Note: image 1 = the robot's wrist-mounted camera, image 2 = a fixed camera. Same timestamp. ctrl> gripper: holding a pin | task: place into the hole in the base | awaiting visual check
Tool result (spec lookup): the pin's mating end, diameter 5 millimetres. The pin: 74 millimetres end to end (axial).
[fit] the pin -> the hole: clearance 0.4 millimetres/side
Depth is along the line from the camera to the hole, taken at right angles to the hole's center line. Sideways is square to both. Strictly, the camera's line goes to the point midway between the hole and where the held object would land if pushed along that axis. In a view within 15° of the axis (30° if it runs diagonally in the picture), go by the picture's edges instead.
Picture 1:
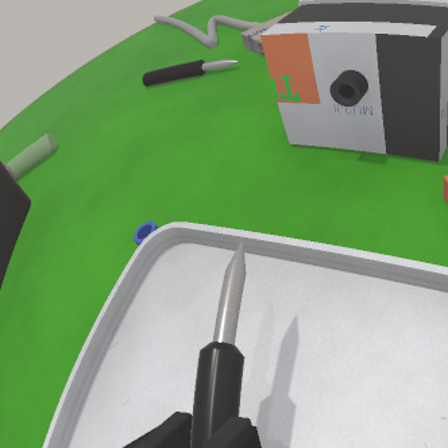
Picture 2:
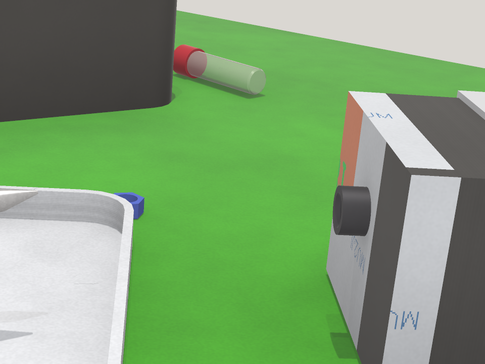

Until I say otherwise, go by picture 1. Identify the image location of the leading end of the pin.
(242, 242)

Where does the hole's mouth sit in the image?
(345, 93)

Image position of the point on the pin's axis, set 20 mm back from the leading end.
(226, 326)

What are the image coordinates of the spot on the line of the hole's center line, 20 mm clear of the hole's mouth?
(317, 127)

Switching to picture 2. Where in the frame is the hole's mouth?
(337, 210)

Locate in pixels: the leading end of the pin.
(37, 191)

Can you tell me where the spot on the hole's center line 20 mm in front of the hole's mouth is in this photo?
(249, 205)

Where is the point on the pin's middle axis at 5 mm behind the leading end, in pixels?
(14, 197)

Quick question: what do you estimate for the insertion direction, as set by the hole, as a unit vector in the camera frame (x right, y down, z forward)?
[0.99, 0.05, 0.10]

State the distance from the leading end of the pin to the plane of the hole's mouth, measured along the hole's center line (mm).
66.1

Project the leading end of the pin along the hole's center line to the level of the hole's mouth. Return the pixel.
(341, 206)

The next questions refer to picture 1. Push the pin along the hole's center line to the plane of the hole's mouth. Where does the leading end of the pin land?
(352, 88)

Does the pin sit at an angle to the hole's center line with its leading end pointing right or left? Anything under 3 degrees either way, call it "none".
left

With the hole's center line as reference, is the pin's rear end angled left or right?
right

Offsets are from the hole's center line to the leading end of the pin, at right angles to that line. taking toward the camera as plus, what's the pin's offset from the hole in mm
+3.3 mm

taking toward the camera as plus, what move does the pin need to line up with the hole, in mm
-3.3 mm

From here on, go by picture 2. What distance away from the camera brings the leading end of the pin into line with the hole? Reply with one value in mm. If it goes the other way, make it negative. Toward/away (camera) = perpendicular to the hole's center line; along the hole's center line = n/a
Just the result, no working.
3.3

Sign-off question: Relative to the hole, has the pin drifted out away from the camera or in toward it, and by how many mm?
In toward the camera, 3.3 mm

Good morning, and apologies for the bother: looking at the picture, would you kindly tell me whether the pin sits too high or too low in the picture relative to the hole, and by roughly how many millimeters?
Too high, by 0.8 mm
